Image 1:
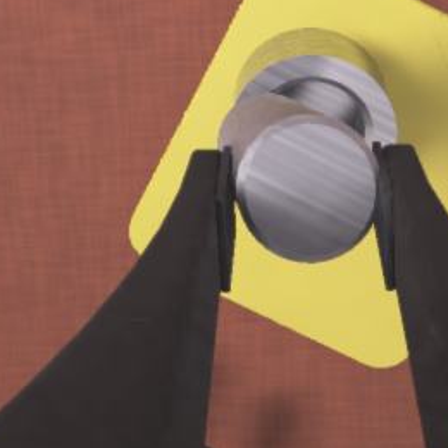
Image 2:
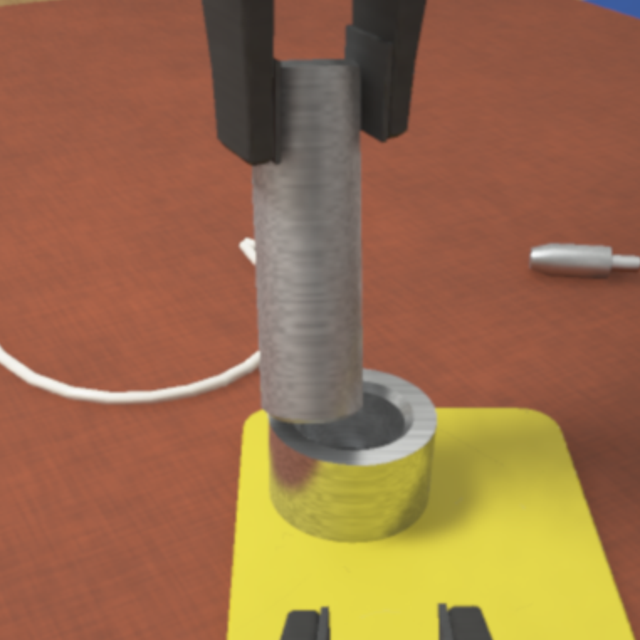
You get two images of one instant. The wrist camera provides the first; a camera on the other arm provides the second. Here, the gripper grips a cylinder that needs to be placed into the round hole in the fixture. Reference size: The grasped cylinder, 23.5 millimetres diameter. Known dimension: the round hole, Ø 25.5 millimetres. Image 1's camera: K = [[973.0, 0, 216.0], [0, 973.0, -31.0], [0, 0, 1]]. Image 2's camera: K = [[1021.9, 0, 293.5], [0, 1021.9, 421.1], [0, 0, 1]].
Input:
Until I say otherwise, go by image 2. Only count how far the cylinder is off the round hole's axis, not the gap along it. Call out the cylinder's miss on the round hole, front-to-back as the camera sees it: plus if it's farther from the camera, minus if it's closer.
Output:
-5.6 mm
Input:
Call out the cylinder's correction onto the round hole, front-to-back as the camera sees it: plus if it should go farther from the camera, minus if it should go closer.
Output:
+5.6 mm
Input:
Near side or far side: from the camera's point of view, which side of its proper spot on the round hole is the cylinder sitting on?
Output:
Near side
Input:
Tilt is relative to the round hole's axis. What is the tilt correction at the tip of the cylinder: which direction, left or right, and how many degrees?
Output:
Left, 3°
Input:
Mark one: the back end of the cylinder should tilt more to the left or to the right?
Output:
right
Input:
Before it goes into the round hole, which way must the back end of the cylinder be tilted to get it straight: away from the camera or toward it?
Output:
The back end must be tilted 18° toward the camera.
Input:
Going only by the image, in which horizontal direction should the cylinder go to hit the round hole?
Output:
Rightward
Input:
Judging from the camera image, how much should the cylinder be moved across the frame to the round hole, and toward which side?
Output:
9.4 mm toward the right
